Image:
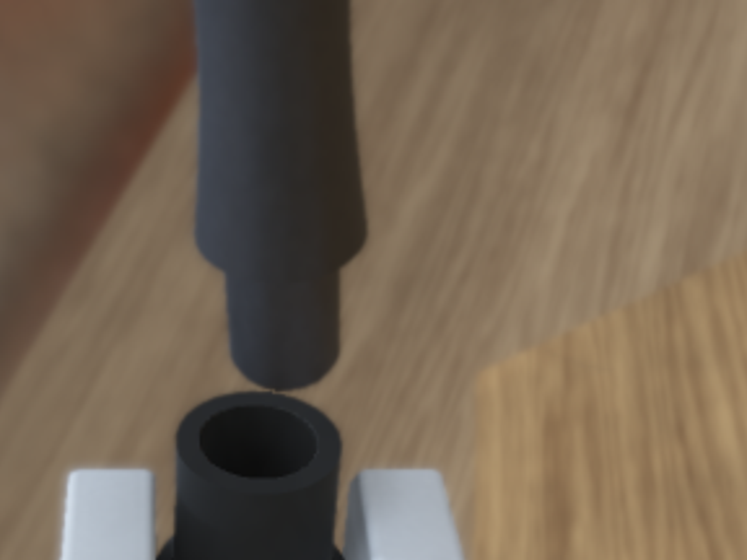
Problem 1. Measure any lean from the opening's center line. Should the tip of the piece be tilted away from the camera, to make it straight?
No
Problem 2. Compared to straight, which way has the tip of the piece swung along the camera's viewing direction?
Away from the camera
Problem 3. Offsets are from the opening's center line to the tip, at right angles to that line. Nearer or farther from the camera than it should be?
nearer
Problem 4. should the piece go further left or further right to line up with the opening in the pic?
further left
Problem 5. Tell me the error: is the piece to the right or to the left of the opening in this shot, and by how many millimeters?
To the right, 1.5 millimeters
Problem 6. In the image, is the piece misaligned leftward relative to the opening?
No
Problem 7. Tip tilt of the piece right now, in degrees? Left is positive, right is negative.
-4°
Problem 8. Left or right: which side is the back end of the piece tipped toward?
Left
